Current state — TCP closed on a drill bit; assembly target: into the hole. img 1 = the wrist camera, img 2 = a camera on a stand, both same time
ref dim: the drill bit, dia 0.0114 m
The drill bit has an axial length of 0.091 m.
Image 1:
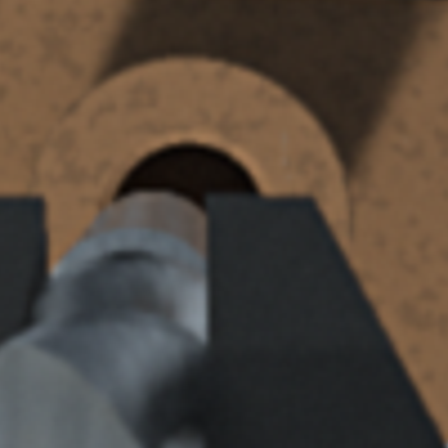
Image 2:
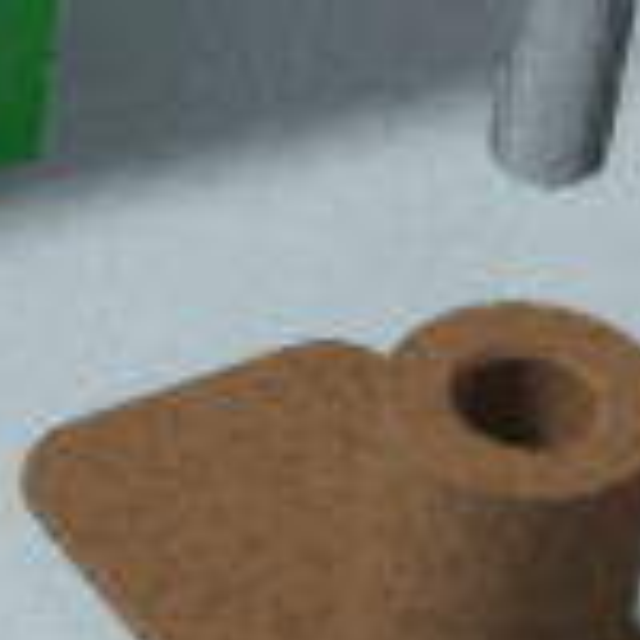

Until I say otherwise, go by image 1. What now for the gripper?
Move the drill bit 0.002 m right and 0.002 m up in the image. Then push it straight in.
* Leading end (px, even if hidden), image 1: (152, 267)
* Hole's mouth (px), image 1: (188, 222)
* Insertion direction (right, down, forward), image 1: [0.00, 0.13, 0.99]
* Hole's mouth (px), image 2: (529, 395)
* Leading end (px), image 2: (546, 157)
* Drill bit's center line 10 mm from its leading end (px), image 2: (562, 73)
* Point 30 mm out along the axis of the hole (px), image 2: (576, 155)
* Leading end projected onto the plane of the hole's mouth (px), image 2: (502, 387)
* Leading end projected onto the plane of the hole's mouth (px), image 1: (161, 240)
